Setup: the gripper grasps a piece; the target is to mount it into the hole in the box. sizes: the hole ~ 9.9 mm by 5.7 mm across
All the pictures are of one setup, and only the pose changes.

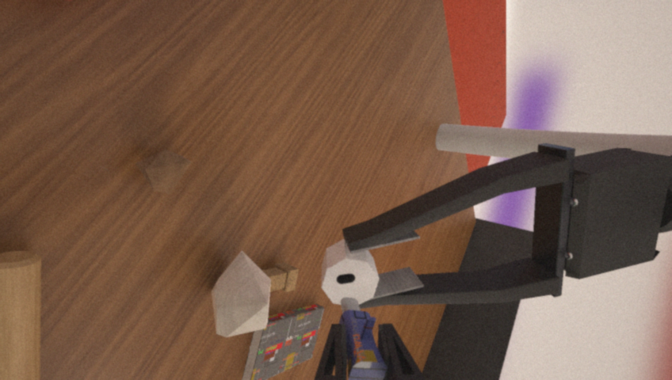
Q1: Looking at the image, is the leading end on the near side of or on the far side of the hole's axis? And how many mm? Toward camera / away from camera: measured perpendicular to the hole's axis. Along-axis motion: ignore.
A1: 5 mm to the far side
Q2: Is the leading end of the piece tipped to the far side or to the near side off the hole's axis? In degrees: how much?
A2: 4° to the near side
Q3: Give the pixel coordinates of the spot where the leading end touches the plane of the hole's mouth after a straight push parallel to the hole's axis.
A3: (347, 286)
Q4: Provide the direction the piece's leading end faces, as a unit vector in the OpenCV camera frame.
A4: [-0.14, -0.36, 0.92]

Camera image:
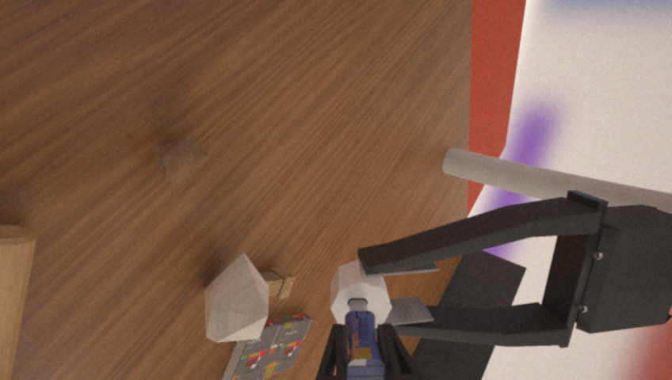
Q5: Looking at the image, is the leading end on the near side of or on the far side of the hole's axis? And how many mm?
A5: 0 mm
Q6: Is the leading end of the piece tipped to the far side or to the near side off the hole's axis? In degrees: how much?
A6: 0°
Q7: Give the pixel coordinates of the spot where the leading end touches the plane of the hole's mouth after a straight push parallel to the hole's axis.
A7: (357, 303)
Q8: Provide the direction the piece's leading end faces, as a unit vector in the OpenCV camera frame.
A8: [-0.01, -0.30, 0.95]

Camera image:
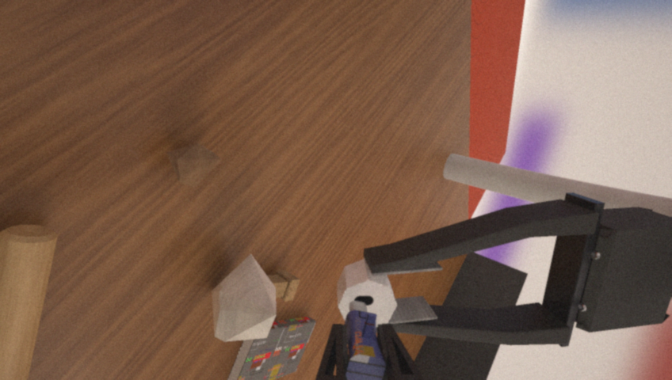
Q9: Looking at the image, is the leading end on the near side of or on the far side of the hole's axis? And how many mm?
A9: 2 mm to the near side
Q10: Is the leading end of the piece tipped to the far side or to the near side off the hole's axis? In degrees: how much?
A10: 2° to the far side
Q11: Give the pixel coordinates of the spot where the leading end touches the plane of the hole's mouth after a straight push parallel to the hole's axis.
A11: (356, 298)
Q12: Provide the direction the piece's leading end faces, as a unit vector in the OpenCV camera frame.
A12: [-0.01, -0.25, 0.97]

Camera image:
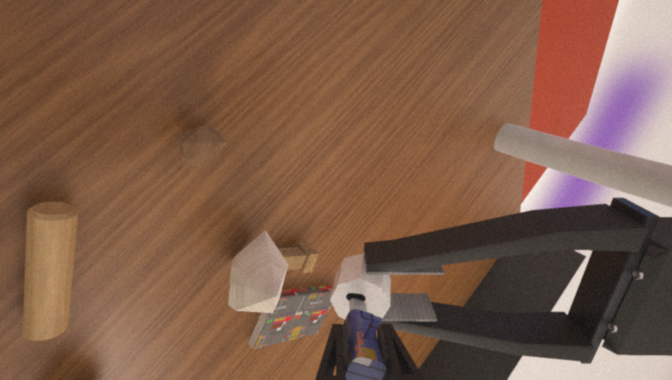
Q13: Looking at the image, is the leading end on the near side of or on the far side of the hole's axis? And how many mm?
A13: 1 mm to the far side
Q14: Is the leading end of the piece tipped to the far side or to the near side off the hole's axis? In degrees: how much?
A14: 7° to the far side
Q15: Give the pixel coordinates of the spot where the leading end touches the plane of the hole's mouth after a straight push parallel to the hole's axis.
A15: (358, 299)
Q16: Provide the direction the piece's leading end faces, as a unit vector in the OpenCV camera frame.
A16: [-0.01, -0.30, 0.95]

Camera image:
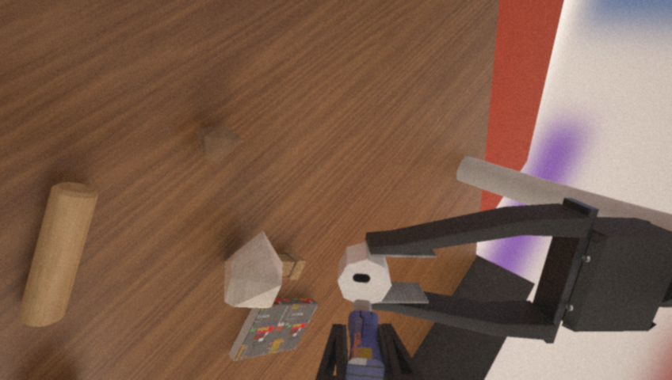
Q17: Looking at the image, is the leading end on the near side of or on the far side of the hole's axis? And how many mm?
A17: 0 mm
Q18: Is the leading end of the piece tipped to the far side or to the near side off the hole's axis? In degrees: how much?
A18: 0°
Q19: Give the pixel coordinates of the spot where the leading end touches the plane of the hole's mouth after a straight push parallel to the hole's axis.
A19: (361, 278)
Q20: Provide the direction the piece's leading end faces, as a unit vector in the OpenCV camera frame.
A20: [0.05, -0.30, 0.95]

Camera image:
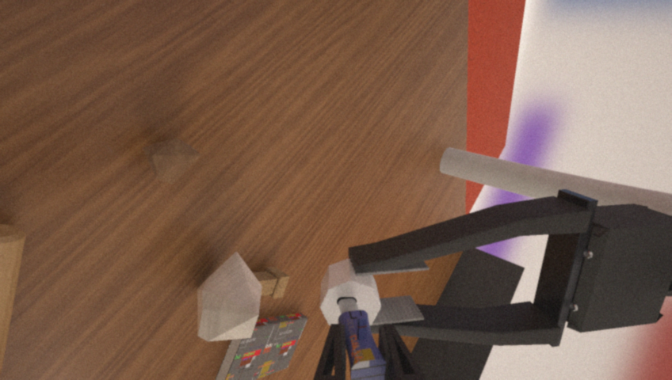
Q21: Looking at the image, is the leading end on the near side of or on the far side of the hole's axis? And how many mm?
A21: 0 mm
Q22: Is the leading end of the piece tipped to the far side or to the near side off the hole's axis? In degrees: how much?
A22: 3° to the near side
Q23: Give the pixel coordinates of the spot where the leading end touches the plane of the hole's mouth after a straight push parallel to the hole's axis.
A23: (346, 301)
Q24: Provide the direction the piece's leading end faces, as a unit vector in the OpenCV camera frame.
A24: [-0.17, -0.33, 0.93]

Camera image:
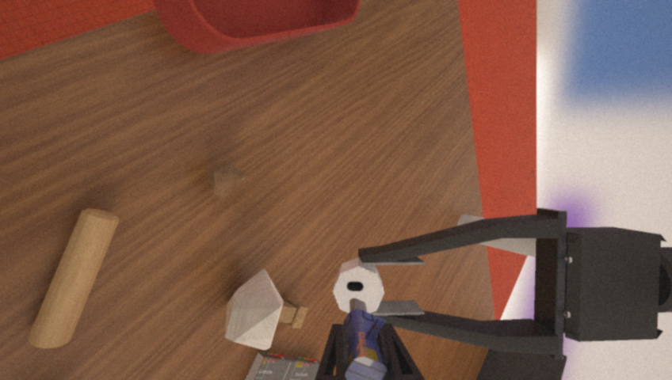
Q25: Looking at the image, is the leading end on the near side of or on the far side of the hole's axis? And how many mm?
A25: 2 mm to the near side
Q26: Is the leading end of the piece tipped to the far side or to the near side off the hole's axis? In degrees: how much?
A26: 16° to the near side
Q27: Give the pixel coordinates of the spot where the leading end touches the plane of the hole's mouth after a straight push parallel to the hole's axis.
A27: (357, 283)
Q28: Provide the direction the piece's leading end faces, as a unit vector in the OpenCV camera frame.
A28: [-0.01, -0.30, 0.95]

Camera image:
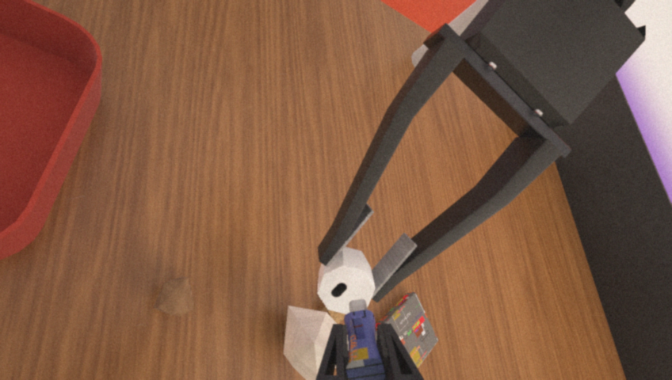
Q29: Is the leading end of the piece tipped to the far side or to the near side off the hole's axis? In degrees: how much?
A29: 0°
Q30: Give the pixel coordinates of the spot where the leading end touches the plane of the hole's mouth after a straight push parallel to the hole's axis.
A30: (355, 289)
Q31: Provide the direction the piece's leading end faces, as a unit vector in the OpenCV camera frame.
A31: [-0.01, -0.30, 0.95]
